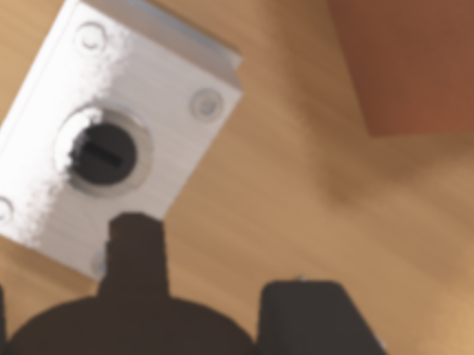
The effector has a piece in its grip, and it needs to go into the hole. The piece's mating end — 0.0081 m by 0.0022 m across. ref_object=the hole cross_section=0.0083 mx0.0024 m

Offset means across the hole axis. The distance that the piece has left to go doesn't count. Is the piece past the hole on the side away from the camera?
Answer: No
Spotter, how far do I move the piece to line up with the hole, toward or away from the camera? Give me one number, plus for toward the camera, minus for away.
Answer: -12 mm
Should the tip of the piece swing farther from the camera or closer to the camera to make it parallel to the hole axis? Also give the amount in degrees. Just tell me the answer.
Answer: 1 degree closer
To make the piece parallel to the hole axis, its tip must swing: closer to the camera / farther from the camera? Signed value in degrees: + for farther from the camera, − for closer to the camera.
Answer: -1
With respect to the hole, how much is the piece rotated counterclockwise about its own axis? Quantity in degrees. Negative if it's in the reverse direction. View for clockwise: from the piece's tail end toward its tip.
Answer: +29
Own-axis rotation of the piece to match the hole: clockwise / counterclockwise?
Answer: clockwise
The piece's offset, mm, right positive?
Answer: 6 mm
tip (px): [132, 219]
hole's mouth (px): [103, 154]
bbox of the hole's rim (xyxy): [82, 140, 124, 169]
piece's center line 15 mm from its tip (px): [131, 276]
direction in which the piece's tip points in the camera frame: [0.01, -0.41, 0.91]
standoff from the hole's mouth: 52 mm
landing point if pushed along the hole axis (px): [137, 103]
